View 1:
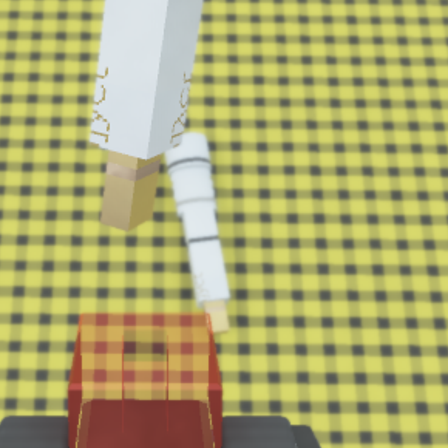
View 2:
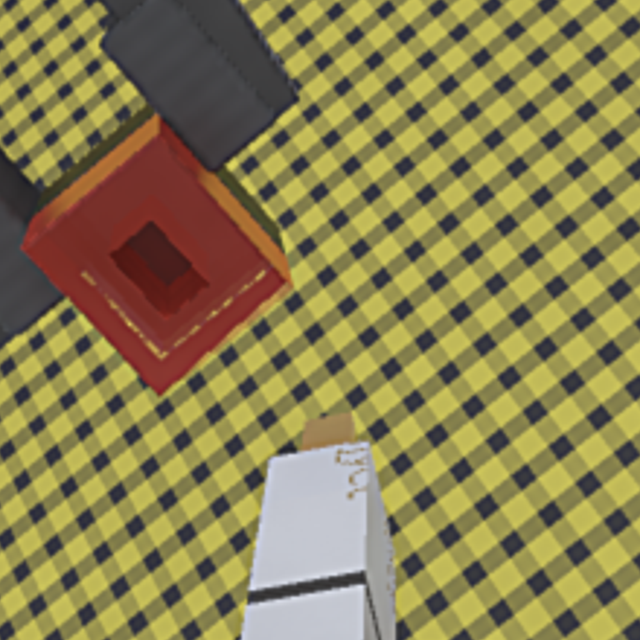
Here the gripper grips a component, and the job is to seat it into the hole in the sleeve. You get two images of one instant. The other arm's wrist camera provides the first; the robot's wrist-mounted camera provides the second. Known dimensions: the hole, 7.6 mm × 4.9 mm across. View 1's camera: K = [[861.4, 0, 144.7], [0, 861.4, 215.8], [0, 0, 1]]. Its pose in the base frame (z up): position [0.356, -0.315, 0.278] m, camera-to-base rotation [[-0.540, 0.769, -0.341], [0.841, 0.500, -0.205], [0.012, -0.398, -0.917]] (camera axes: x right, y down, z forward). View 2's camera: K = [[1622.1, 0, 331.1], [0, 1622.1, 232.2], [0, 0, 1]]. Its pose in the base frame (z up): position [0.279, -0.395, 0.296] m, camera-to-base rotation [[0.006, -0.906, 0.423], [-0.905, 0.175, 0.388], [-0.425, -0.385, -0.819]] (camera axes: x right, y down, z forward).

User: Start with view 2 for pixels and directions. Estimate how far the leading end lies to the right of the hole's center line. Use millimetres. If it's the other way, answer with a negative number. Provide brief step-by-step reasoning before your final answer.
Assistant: Leading end at [336, 450], hole at [159, 270]
Gap along the axis ≈ 7.6 mm
Pushed straight in, it lands at [328, 418]
Its miss has a component of 150.0 px to the right
Scale that way ≈ 11.44 px/mm
Offset = 150.0 / 11.44 = 13.1 mm
Answer: 13.1
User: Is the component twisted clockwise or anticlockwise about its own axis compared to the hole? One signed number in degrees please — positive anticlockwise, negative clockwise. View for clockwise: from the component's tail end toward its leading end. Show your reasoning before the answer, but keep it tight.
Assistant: Across its leading end, its midline runs from [313, 454] to [360, 446]
Matched to the hole, that would run from [318, 463] to [355, 436]
So it's rolled about 27° clockwise
Answer: -27
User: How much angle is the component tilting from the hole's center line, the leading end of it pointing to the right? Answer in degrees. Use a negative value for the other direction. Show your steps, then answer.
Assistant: Leading end at [336, 450]
20 mm back along its center line: [328, 567]
If it were straight, that would be at [362, 553]
The difference has a component of 35.3 px to the left
At about 13.74 px/mm, that's 35.3 / 13.74 = 2.6 mm
Its tail end leans asin(2.6 / 20) = 7° that way, so its leading end points to the right
Answer: 7
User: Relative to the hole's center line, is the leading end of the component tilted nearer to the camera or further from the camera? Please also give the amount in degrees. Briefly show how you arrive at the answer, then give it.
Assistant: If it were straight, the component would be seen about 22° from end-on
It's seen about 25° from end-on
Its tail end leans 25 - 22 = 3° further from the camera, so its leading end points nearer to the camera
Answer: 3° nearer
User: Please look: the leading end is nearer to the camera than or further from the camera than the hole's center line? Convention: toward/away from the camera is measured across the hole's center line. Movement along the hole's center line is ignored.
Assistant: further
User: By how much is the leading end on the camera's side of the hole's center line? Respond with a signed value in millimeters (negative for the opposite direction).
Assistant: -15.6
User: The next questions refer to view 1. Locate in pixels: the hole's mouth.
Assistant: [145, 345]
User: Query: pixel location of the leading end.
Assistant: [126, 221]
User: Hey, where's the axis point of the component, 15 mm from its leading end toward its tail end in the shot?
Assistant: [141, 107]
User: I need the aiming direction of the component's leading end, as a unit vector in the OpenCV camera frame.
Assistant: [-0.13, 0.93, 0.34]
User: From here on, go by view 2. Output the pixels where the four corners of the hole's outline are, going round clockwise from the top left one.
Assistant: [108, 255], [151, 219], [209, 284], [166, 319]
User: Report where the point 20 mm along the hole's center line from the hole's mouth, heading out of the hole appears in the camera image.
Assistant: [155, 341]
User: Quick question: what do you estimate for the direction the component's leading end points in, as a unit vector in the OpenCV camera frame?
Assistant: [0.03, -0.30, 0.95]
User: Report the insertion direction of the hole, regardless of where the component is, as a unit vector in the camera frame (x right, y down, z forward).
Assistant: [-0.09, -0.24, 0.97]
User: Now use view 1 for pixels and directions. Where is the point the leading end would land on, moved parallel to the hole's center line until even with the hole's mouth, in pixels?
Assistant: [126, 276]
